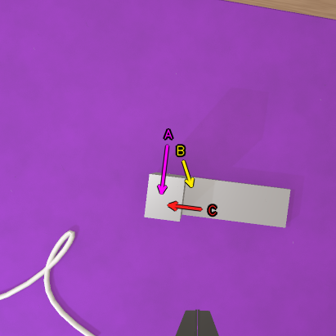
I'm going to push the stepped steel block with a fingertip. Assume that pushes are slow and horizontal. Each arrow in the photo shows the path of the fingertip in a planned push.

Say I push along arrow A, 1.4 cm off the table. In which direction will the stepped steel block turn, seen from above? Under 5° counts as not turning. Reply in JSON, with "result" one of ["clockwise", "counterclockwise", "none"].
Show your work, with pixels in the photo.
The push goes from [167, 146] to [161, 192].
In the photo, it goes mostly down.
The center of mass is at [194, 197].
The push's line passes left of the center of mass.
Pushing down, left of the center of mass, turns it counterclockwise.
Answer: {"result": "counterclockwise"}
